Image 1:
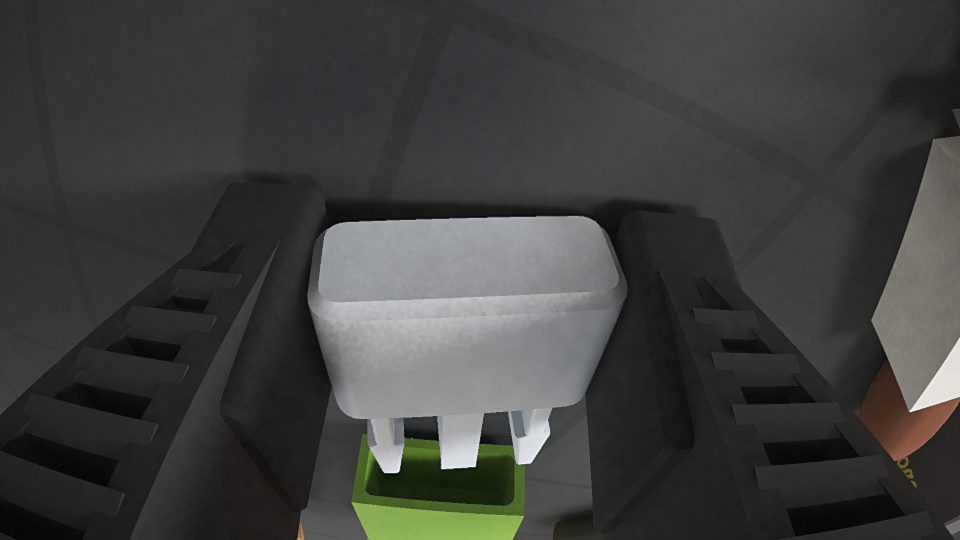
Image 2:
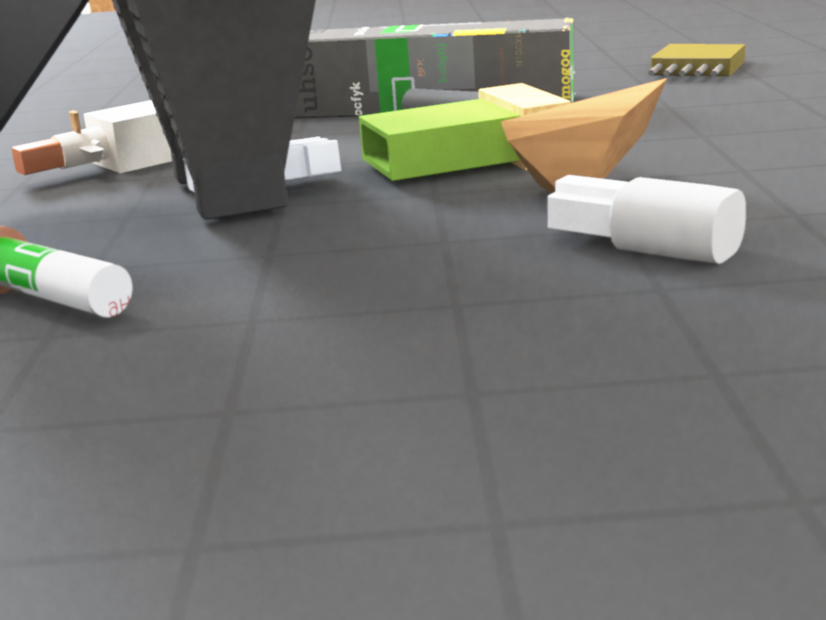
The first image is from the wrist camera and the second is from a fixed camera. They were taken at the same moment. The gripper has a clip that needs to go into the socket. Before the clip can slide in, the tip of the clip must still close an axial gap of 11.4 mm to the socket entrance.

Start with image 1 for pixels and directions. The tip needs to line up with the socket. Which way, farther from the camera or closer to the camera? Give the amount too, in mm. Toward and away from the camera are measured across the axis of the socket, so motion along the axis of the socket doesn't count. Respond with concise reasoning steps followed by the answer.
Image 1: tip at [455, 442], socket at [440, 475]
Image 2: tip at [329, 153], socket at [375, 147]
Let g be the gap along the axis, d the offset away from image 1's camera, and s the offset to the right in image 1
s ≈ 1.9 mm
In image 1 it looks 4.3 mm out along the axis: 0.36 g + 0.93 d - 0.03 s = 4.3
In image 2 it looks 11.5 mm out along the axis: 0.96 g + 0.06 d + 0.27 s = 11.5
Solving: g = 11.4 mm, d = 0.3 mm
Answer: closer, 0.3 mm
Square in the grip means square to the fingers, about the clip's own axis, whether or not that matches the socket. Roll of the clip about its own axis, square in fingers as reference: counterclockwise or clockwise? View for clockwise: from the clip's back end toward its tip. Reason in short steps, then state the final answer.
Across its tip, its midline runs from [382, 446] to [527, 436]
Square in the fingers, that would run from [382, 436] to [528, 446]
So it's rolled about 9° counterclockwise
Answer: counterclockwise
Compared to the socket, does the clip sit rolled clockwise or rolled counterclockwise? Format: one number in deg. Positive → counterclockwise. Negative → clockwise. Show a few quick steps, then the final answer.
Across its tip, its midline runs from [382, 446] to [527, 436]
Matched to the socket, that would run from [382, 436] to [528, 446]
So it's rolled about 9° counterclockwise
Answer: 9
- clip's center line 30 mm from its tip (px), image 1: [466, 292]
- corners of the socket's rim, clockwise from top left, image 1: [370, 443], [514, 454], [514, 506], [362, 494]
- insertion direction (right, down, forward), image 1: [-0.07, 0.68, 0.73]
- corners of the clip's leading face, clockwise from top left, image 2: [318, 137], [337, 140], [341, 171], [322, 166]
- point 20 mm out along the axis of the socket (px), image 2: [297, 159]
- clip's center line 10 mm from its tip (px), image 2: [290, 159]
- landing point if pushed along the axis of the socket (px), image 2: [372, 147]
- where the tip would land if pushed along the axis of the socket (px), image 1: [453, 473]
